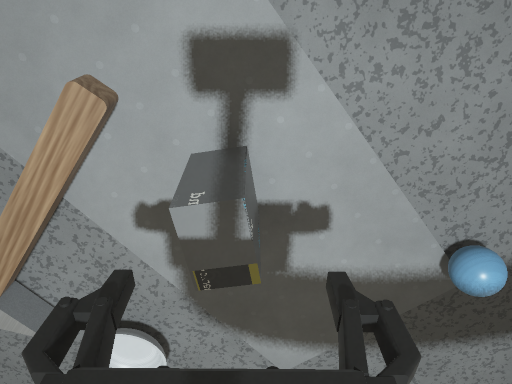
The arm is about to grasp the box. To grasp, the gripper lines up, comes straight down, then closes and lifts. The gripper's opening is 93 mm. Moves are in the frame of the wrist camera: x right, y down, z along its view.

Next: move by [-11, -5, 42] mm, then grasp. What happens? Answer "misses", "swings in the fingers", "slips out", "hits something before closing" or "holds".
misses
